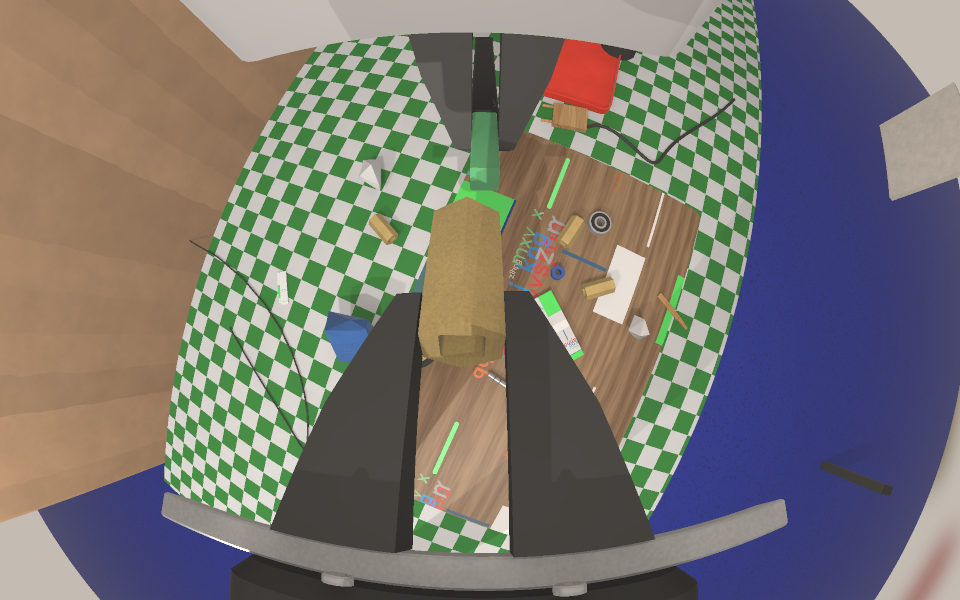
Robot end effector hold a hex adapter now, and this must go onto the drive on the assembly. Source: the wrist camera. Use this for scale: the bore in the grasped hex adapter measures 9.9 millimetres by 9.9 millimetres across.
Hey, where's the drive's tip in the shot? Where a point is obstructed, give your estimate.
(484, 179)

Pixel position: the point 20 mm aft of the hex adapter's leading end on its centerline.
(464, 278)

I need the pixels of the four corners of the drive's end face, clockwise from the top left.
(469, 167), (500, 168), (498, 190), (470, 190)

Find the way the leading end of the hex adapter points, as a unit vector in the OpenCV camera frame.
[0.00, -0.80, 0.60]

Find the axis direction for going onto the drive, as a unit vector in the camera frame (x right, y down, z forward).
[0.01, -0.85, 0.53]

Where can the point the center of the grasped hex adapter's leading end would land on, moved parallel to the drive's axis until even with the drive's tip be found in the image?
(468, 180)

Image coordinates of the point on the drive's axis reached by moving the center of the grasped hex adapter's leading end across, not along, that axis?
(485, 223)

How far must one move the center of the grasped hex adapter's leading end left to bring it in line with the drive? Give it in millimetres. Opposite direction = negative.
-5.2

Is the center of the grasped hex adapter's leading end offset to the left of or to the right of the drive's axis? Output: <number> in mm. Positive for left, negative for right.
+5.2

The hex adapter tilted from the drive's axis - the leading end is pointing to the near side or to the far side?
far side

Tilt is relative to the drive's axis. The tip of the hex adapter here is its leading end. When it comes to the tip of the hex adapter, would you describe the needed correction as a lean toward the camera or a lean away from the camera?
Toward

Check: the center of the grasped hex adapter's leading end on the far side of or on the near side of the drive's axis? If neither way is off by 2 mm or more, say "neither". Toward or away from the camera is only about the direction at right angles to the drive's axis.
neither
